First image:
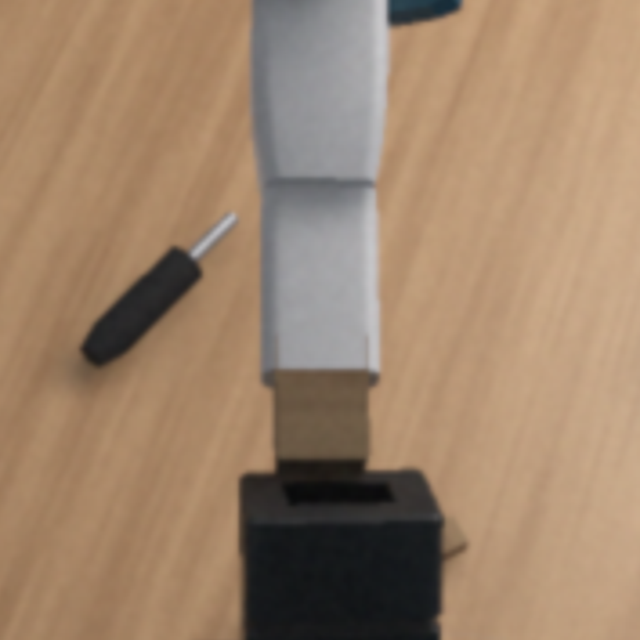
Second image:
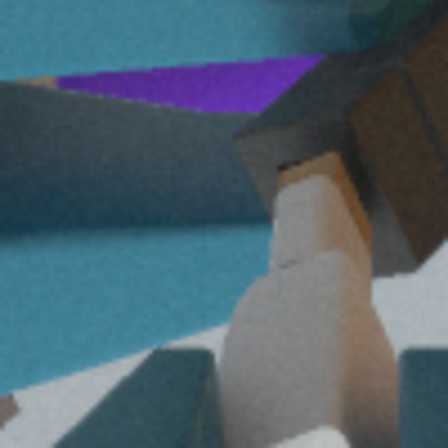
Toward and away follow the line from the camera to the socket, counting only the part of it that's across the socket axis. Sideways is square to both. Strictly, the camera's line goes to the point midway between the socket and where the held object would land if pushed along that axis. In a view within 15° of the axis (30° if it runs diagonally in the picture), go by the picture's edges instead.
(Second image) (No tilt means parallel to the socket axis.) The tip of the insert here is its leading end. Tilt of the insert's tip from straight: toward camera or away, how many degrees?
Away, 30°

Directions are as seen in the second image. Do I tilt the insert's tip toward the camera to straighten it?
Yes.

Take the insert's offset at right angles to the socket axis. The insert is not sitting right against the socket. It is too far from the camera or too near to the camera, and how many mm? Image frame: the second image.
Too near to the camera, by 2.4 mm.

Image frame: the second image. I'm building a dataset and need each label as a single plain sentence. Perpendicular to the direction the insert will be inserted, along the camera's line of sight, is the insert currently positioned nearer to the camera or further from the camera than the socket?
It is positioned nearer to the camera.
